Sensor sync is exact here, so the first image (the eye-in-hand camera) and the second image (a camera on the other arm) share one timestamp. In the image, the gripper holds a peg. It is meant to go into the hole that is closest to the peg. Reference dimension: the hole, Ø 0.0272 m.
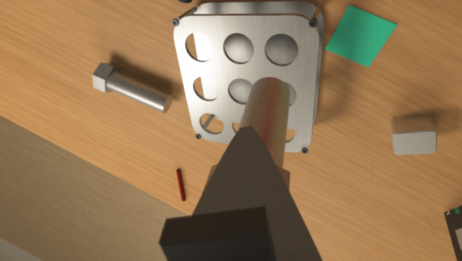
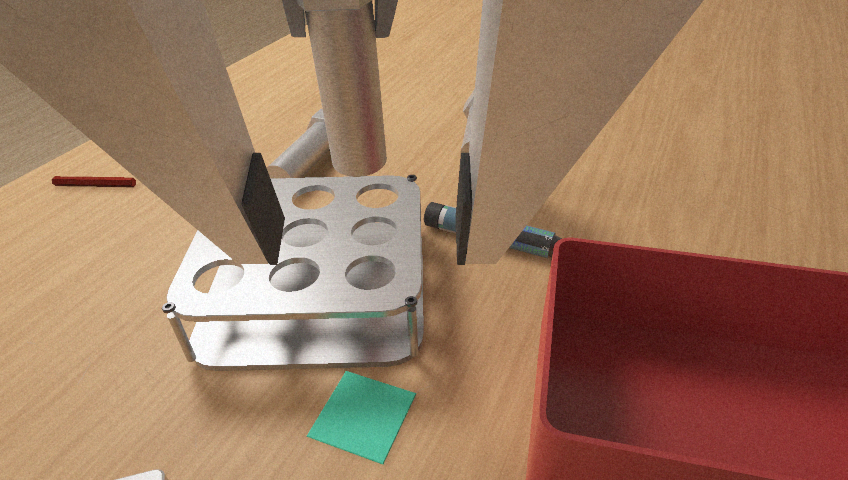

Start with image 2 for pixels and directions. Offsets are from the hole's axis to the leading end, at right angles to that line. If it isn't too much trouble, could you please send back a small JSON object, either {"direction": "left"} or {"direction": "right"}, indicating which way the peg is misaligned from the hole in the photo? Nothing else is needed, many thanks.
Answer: {"direction": "right"}
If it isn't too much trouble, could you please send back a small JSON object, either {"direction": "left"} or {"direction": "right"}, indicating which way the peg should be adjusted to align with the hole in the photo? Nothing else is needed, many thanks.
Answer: {"direction": "left"}
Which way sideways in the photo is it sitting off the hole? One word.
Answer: right
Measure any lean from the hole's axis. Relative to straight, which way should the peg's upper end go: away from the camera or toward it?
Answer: Its upper end should go away from the camera.
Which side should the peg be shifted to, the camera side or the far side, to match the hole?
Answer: The far side, 8 mm.
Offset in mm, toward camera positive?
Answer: 8 mm
